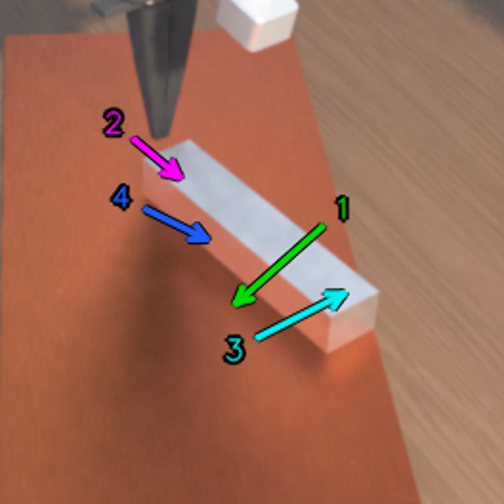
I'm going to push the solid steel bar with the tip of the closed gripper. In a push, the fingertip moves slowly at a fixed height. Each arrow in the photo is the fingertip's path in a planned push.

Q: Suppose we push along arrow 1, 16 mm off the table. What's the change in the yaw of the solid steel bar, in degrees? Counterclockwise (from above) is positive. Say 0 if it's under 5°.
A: -38
